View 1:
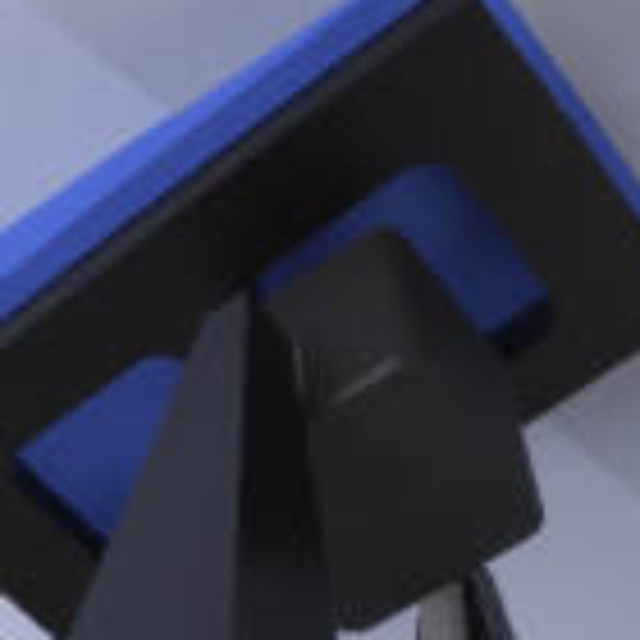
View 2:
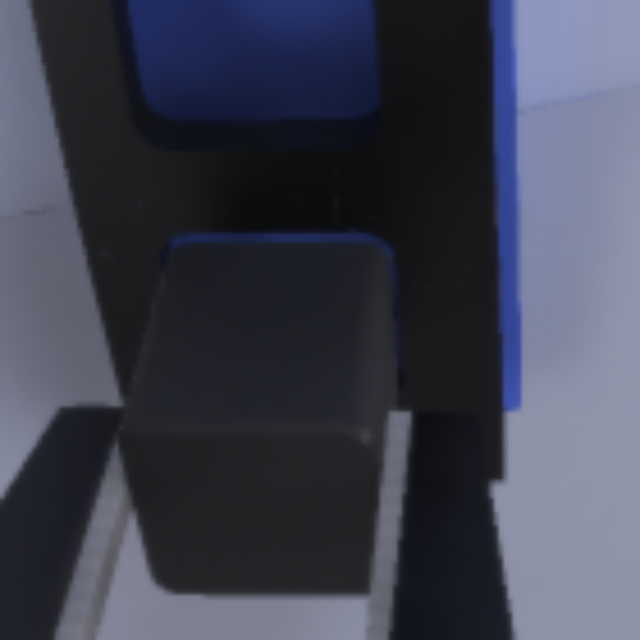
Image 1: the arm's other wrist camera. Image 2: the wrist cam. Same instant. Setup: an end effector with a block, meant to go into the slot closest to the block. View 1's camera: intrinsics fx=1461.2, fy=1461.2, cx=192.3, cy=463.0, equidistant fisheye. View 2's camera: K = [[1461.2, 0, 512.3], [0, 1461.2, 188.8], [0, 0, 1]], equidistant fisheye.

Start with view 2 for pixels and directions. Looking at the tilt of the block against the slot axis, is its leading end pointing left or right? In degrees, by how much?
left, 1°
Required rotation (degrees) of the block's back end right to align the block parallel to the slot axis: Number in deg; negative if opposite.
-1
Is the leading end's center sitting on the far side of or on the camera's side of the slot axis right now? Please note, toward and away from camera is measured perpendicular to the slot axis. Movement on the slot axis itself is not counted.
camera's side
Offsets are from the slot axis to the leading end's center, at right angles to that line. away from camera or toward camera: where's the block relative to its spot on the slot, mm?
toward camera, 6.4 mm
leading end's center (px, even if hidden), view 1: (362, 354)
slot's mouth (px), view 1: (408, 304)
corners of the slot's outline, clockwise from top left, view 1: (241, 288), (436, 148), (569, 321), (382, 445)
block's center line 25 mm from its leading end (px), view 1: (376, 480)
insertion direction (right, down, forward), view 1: [0.02, -0.55, 0.83]
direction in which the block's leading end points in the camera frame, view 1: [0.04, -0.55, 0.83]
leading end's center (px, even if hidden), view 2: (285, 327)
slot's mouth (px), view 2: (284, 325)
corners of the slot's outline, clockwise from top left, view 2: (153, 234), (391, 231), (406, 408), (190, 408)
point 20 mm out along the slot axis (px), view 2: (263, 443)
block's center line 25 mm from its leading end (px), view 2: (261, 485)
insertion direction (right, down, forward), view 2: [0.00, -0.58, 0.82]
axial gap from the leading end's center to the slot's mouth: 7.5 mm
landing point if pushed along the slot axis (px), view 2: (293, 285)
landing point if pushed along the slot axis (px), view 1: (357, 323)
